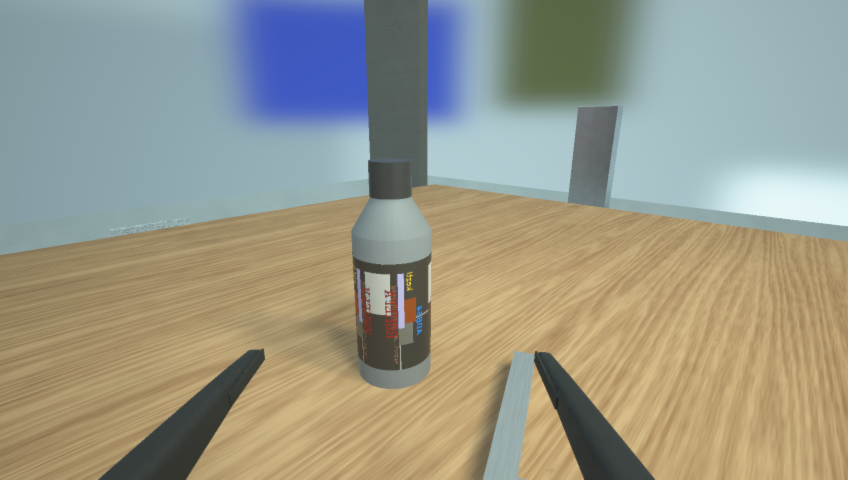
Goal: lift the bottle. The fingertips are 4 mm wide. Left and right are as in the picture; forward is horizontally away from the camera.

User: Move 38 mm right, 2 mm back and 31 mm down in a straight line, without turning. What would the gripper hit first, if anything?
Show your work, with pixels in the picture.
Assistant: Path of the gripper's tip: (398, 355) to (507, 434)
Height above the table: 101 mm to 70 mm
Nothing is in the way.
Answer: Nothing
